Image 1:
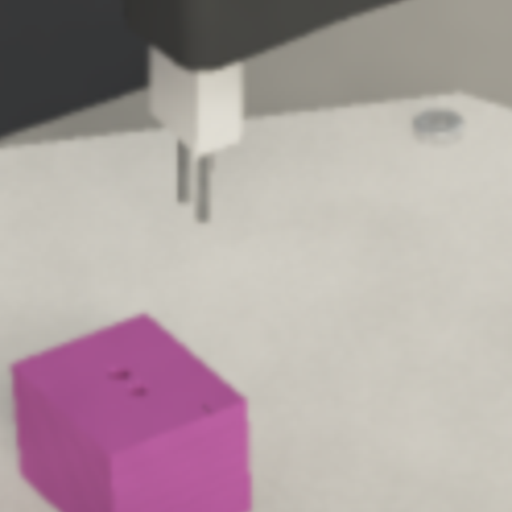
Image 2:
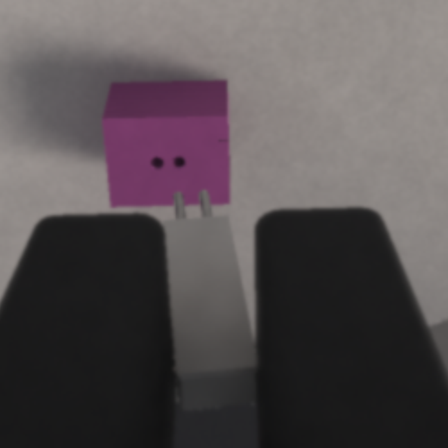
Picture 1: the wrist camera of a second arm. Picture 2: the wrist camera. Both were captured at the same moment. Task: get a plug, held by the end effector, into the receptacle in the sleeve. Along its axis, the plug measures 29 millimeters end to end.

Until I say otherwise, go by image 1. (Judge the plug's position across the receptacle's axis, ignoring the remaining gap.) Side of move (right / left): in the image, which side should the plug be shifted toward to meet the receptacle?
Left
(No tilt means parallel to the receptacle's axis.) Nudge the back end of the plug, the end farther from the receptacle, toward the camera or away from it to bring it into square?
Away from it
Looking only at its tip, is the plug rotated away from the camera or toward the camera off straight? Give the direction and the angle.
Away from the camera, 5°
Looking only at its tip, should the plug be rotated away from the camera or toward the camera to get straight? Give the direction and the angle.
Toward the camera, 5°
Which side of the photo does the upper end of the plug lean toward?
The right.
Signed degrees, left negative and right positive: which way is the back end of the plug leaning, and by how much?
+3°
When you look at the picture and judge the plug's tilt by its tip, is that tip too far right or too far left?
The tip is too far left.
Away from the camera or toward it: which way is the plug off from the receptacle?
toward
